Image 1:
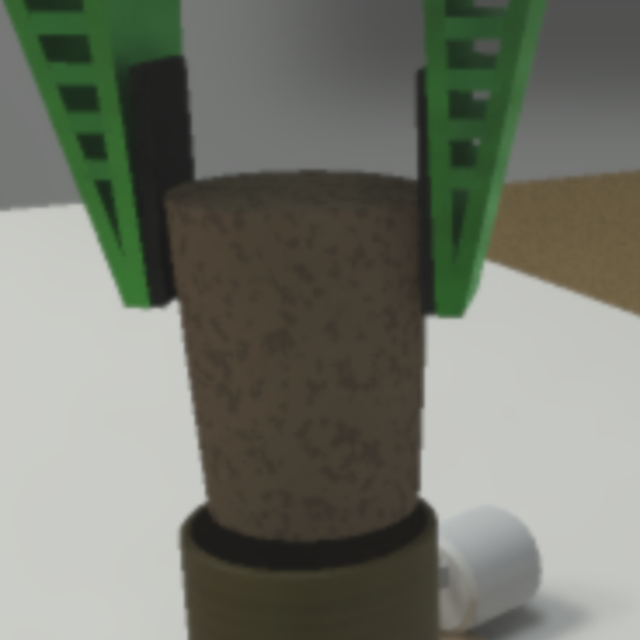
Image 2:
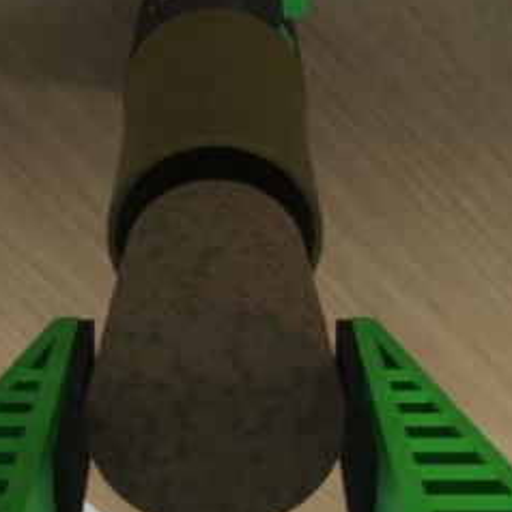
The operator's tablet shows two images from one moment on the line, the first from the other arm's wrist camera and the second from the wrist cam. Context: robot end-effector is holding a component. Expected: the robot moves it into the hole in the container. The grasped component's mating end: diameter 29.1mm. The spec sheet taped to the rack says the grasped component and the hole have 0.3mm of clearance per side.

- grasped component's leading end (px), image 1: (314, 498)
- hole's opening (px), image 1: (310, 520)
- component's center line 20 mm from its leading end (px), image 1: (307, 348)
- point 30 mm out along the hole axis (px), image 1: (297, 289)
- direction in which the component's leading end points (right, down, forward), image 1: [-0.01, 0.94, 0.35]
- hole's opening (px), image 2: (214, 238)
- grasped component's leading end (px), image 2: (215, 262)
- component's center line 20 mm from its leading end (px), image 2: (215, 334)
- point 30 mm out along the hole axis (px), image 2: (214, 348)
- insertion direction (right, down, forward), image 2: [0.00, -0.31, 0.95]
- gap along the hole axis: 1.8 mm
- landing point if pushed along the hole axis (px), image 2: (215, 256)
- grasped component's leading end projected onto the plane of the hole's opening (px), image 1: (315, 511)
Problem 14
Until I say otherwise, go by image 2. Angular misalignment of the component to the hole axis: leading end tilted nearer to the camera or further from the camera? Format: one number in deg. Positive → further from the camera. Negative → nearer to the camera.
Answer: 0.0
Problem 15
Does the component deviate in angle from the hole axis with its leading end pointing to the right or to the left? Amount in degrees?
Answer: 0.0 degrees
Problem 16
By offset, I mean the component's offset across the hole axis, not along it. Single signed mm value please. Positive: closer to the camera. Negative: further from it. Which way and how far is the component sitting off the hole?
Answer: -3.1
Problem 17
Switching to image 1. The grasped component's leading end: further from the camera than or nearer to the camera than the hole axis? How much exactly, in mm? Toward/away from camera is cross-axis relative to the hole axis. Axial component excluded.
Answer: 3.0 mm further
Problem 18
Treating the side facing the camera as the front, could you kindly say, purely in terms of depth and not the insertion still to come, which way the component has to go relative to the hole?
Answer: Toward the front
